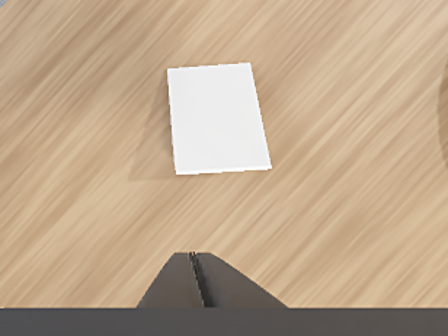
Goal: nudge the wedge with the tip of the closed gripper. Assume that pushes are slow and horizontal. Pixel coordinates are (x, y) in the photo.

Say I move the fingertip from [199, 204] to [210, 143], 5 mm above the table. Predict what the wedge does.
It slides along with almost no turn.
